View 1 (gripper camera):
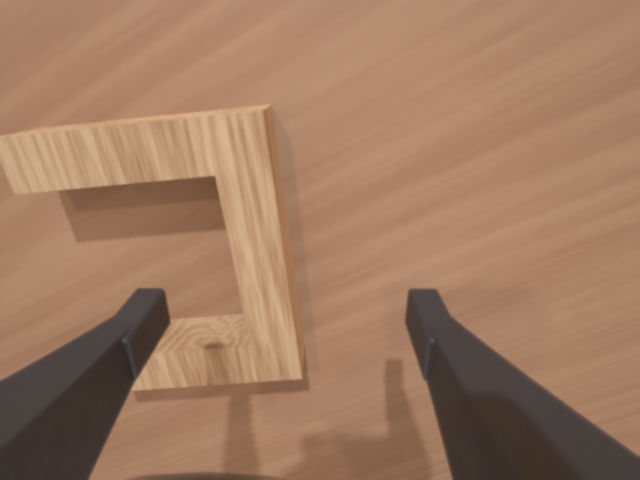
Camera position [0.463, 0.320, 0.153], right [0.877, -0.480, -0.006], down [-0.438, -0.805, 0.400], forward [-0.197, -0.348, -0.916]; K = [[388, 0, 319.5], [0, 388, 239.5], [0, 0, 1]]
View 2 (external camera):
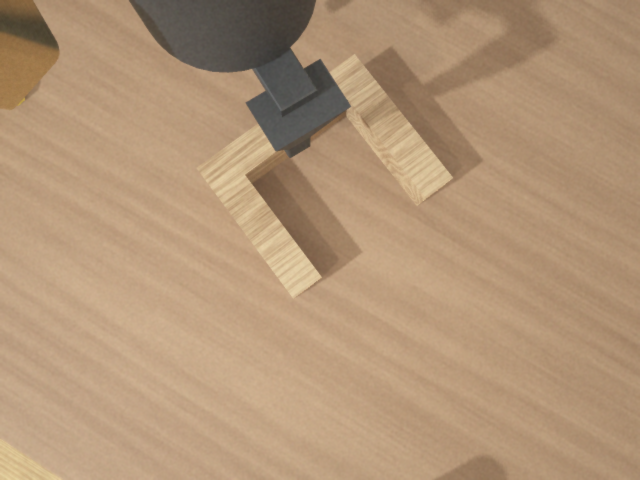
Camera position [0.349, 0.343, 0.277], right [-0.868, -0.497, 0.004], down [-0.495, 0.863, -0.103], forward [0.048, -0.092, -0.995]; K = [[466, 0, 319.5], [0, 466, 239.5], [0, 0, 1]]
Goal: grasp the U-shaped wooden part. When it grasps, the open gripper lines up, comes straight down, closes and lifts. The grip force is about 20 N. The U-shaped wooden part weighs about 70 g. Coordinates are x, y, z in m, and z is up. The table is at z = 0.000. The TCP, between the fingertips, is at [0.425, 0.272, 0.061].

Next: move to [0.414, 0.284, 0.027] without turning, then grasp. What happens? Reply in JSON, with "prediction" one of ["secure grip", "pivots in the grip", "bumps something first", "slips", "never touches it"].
{"prediction": "never touches it"}

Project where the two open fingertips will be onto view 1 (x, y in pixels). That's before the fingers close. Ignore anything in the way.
[156, 239] and [344, 239]

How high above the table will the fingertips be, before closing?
0.027 m

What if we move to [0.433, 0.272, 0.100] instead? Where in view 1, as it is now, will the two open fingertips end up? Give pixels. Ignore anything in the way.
[126, 407] and [490, 408]

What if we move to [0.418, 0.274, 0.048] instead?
[162, 288] and [376, 288]

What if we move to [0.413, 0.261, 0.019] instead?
[200, 280] and [369, 280]

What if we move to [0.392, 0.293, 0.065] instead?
[16, 304] and [265, 305]
